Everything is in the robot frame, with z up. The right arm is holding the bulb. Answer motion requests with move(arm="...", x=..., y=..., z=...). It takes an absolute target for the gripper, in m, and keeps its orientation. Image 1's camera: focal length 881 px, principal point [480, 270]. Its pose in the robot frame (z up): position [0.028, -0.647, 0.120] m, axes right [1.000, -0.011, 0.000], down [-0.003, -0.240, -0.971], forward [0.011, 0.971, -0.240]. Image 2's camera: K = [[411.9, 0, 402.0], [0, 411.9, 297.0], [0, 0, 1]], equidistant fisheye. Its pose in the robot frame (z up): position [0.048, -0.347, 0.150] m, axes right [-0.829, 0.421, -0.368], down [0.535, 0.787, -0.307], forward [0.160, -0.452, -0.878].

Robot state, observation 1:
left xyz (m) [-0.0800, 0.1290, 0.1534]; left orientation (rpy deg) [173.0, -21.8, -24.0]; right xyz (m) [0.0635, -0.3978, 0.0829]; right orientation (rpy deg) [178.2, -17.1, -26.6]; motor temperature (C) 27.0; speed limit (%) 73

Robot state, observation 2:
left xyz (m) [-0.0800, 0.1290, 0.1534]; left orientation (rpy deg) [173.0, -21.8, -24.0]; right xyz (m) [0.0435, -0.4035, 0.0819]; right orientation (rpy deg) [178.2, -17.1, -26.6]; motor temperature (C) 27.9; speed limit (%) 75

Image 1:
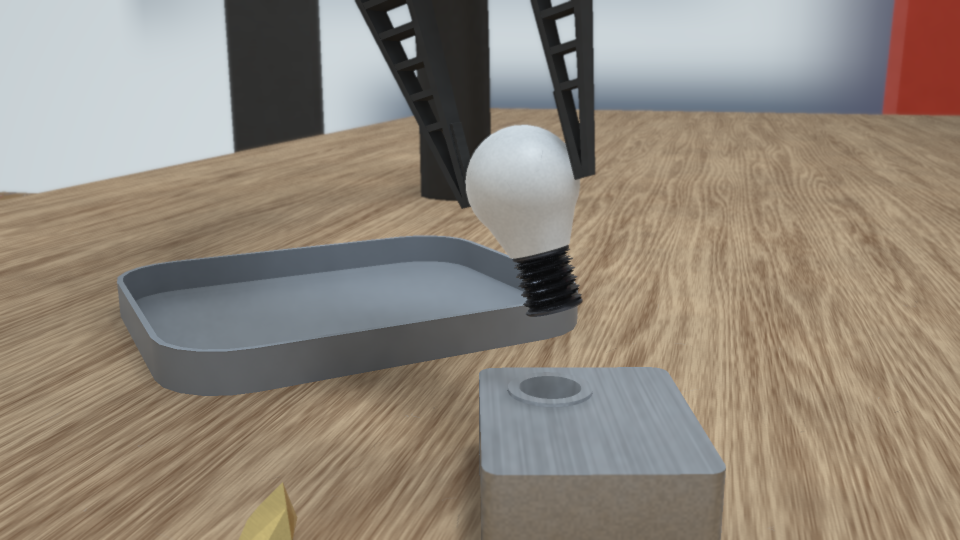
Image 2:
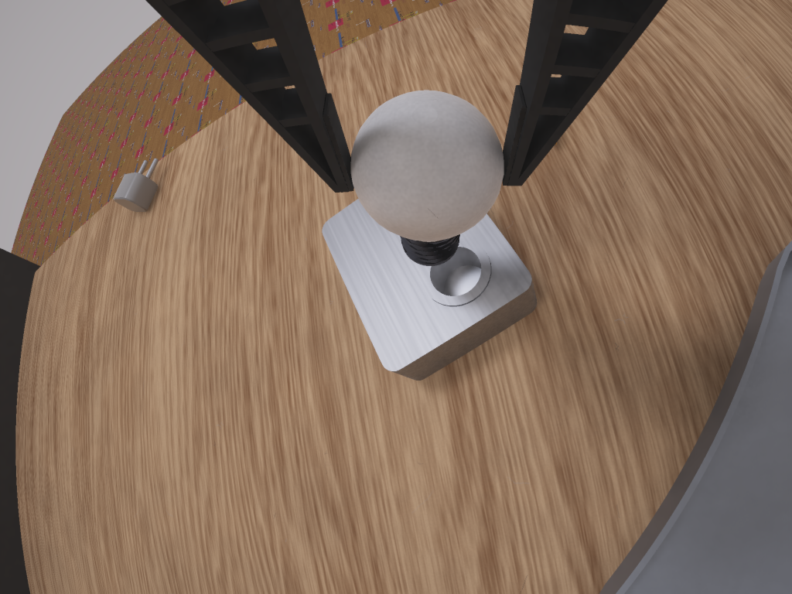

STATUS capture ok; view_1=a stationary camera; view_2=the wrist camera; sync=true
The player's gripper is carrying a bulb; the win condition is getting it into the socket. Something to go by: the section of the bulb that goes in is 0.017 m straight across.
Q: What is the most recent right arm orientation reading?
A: [178.2, -17.1, -26.6]
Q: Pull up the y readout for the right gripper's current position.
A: -0.4035 m
